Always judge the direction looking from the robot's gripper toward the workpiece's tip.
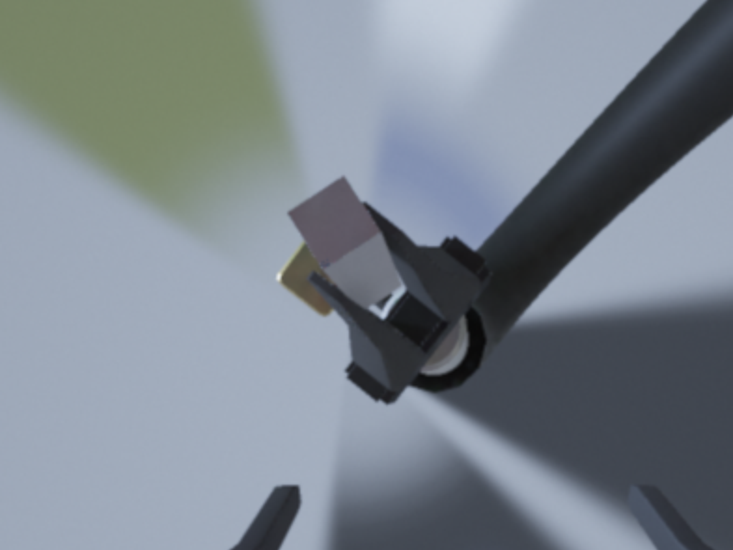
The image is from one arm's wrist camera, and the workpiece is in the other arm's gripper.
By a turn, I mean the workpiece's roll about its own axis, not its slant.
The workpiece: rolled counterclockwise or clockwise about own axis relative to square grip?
counterclockwise
